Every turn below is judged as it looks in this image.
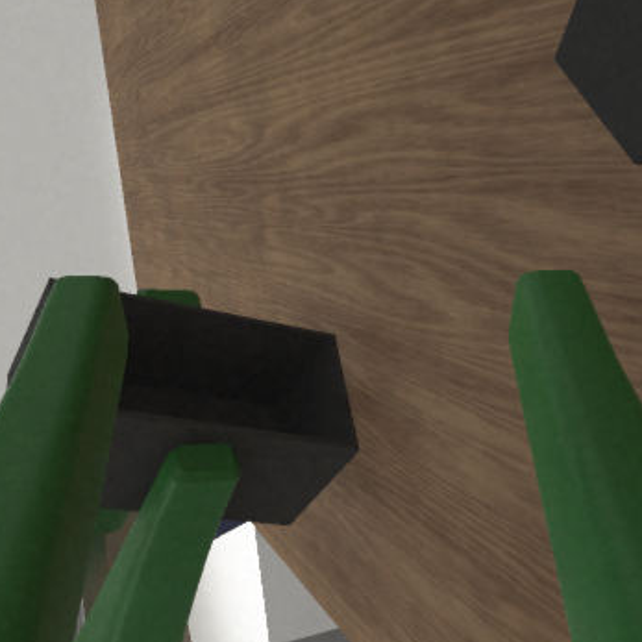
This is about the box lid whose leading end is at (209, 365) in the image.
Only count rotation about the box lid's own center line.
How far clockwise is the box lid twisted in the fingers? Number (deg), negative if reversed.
+6.3
